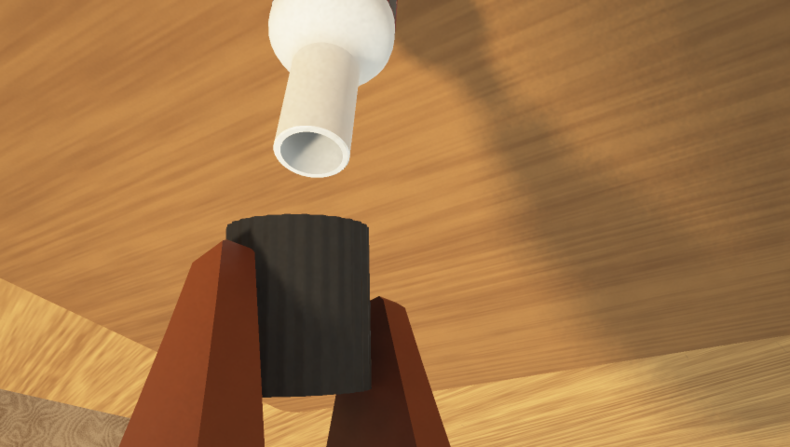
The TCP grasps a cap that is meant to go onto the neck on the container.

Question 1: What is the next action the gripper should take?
Swing the cap's back end 9 degrees left and 23 degrees to the near side, pivoting on its leading end. Then guide it straight on.
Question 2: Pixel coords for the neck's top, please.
(311, 153)
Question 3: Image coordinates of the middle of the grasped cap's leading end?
(298, 229)
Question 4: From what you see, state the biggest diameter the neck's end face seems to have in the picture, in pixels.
77
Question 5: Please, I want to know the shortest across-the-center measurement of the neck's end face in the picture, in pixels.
50
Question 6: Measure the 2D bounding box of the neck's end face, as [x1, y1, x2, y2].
[273, 126, 349, 178]
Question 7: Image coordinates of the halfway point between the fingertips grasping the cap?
(308, 281)
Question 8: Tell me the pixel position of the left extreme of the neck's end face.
(273, 146)
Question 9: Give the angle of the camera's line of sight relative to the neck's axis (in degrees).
49
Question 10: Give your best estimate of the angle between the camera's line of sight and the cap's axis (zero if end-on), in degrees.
79
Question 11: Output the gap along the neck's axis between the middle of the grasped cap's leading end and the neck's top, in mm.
14
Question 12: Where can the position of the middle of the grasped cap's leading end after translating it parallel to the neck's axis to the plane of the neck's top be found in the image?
(311, 154)
